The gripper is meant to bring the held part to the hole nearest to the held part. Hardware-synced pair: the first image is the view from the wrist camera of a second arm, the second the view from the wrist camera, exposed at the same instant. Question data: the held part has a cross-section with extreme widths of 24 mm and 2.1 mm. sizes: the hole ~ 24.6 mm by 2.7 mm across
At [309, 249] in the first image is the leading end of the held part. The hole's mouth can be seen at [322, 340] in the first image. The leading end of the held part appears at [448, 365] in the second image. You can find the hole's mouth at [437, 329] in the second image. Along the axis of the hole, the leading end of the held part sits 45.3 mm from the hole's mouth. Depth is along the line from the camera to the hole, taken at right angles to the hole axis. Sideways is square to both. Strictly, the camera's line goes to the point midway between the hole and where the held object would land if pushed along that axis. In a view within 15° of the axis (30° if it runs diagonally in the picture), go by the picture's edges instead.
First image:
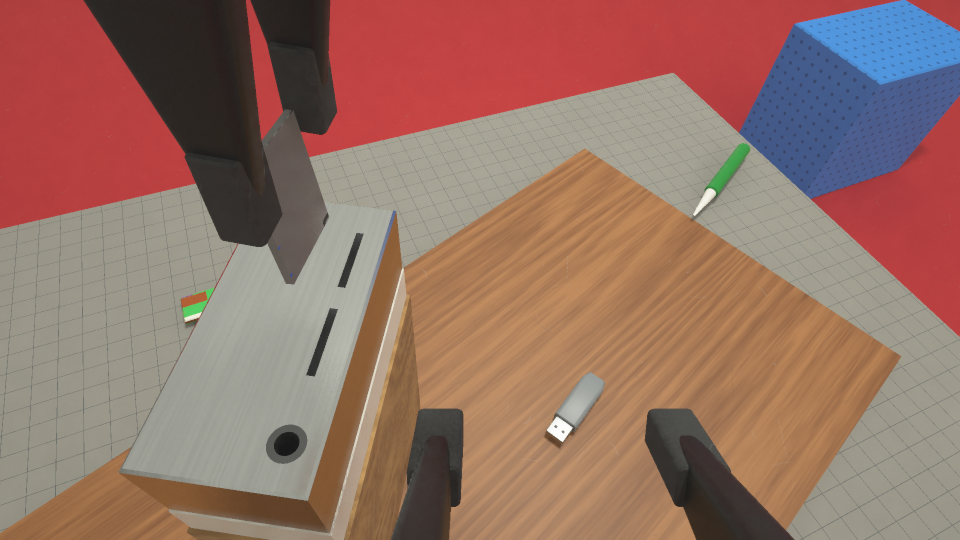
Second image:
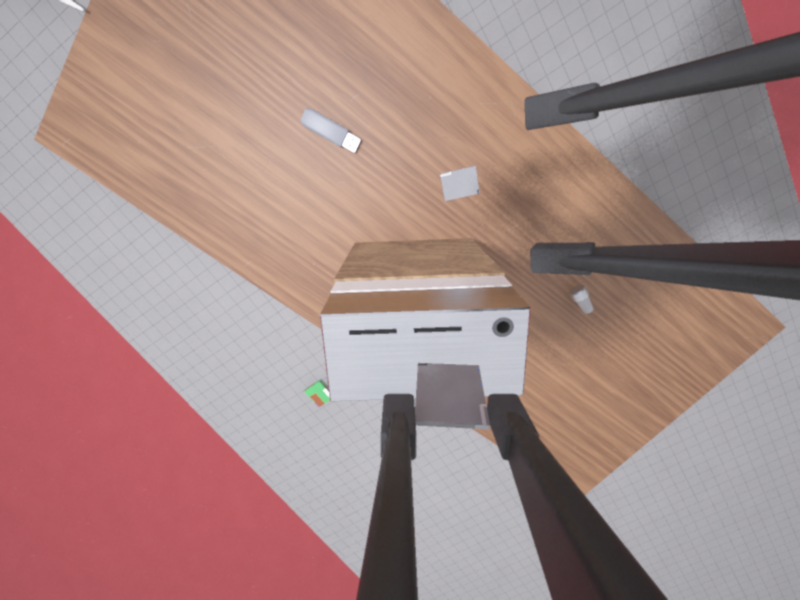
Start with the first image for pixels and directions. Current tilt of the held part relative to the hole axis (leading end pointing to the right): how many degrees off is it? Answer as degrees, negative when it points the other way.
3
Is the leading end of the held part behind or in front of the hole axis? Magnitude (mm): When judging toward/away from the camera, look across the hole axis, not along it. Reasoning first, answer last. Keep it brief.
The first image: leading end at [309, 249], hole at [322, 340]
The second image: leading end at [448, 365], hole at [437, 329]
Let g be the gap along the axis, d the offset away from the first image's camera, and s the offset to the right in the first image
s ≈ 4.0 mm
In the first image it looks 22.7 mm out along the axis: 0.54 g + 0.84 d - 0.02 s = 22.7
In the second image it looks 0.7 mm across the axis (right is positive): -0.94 d - 0.33 s = 0.7
Solving: g = 45.5 mm, d = -2.1 mm
=> in front, 2.1 mm
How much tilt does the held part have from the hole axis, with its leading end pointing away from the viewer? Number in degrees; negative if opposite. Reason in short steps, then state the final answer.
Leading end at [309, 249]
30 mm back along its center line: [269, 147]
If it were straight, that would be at [281, 156]
The difference has a component of 12.2 px away from the viewer
At about 3.1 px/mm, that's 12.2 / 3.1 = 3.9 mm
Its tail end leans asin(3.9 / 30) = 7° that way, so its leading end points toward the viewer
=> -7
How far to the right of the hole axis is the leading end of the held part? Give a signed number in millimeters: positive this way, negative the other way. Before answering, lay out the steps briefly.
Leading end at [309, 249], hole at [322, 340]
Gap along the axis ≈ 45.3 mm
Pushed straight in, it lands at [337, 342]
Its miss has a component of 13.3 px to the right
Scale that way ≈ 3.32 px/mm
Offset = 13.3 / 3.32 = 4.0 mm
=> 4.0
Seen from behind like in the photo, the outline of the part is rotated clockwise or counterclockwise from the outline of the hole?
clockwise
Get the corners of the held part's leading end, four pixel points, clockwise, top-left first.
[322, 217], [329, 217], [294, 285], [286, 284]
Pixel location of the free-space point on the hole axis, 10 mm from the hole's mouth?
[316, 323]
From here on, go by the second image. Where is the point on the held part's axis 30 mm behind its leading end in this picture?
[451, 421]
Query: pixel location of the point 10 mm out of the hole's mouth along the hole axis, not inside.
[439, 337]
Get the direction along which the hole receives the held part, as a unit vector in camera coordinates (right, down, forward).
[0.00, -0.34, 0.94]
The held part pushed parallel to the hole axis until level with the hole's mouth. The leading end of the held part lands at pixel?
[437, 321]
